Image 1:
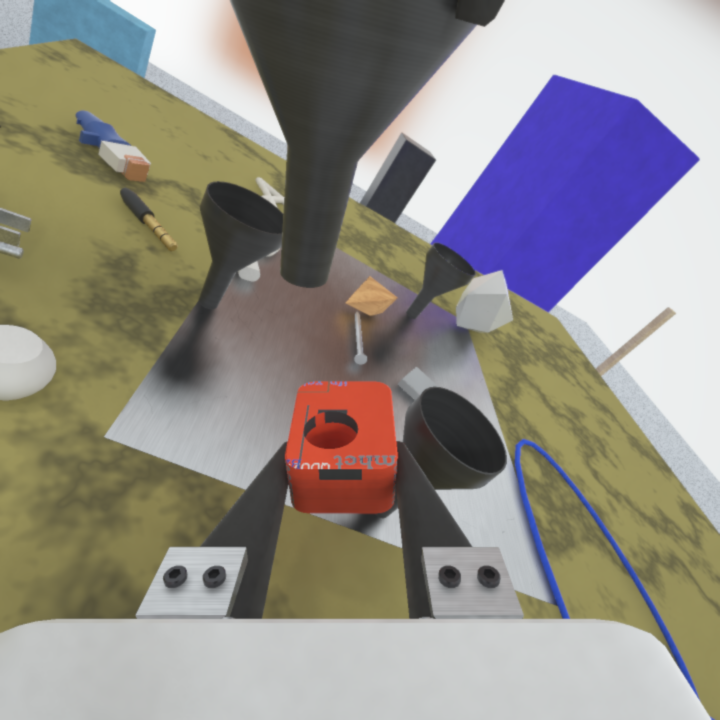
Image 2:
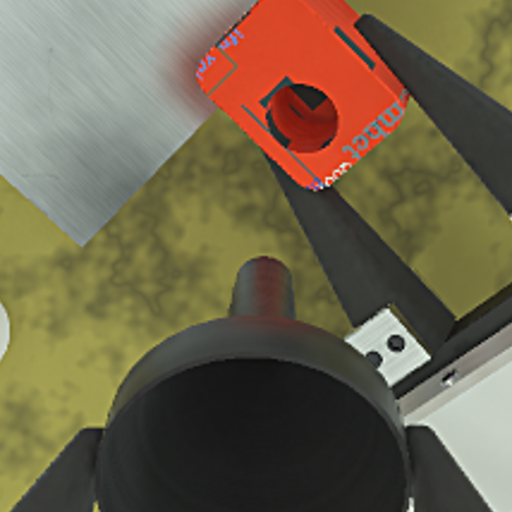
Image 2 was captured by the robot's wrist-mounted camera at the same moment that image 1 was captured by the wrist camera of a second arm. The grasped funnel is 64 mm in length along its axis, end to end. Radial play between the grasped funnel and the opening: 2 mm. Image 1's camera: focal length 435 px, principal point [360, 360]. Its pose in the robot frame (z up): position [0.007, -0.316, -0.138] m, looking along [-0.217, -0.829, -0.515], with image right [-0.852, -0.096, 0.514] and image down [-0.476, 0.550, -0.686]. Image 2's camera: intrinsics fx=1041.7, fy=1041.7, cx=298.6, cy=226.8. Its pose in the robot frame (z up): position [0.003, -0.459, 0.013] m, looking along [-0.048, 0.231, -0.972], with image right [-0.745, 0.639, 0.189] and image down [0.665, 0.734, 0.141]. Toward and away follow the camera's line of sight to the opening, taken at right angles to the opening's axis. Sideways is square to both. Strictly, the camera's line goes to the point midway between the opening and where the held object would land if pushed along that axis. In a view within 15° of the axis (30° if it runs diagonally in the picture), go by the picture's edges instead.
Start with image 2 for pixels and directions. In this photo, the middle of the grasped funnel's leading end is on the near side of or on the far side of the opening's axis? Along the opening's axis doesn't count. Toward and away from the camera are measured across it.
far side
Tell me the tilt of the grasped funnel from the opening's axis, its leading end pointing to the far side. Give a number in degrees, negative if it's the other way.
10
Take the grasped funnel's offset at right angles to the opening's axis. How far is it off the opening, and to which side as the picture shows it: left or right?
9.4 mm to the right
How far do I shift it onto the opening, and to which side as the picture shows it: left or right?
9.4 mm to the left
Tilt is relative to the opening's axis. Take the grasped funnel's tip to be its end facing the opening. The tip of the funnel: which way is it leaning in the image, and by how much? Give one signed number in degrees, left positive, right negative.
10°
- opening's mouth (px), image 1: [330, 429]
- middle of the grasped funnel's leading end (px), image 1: [304, 274]
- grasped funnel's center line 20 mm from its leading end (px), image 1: [317, 188]
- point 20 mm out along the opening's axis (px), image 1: [328, 379]
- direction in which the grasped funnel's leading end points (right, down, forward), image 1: [-0.22, 0.75, 0.63]
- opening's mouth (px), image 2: [302, 119]
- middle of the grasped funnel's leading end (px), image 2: [264, 281]
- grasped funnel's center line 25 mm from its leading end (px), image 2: [260, 347]
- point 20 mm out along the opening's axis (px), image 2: [282, 153]
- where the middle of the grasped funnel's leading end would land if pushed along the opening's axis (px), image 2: [324, 159]
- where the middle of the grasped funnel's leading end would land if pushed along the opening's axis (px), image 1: [317, 454]
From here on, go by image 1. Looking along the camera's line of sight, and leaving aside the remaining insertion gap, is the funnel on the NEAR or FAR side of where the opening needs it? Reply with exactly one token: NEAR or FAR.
NEAR
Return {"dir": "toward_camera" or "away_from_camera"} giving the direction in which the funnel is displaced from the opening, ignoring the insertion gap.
{"dir": "toward_camera"}
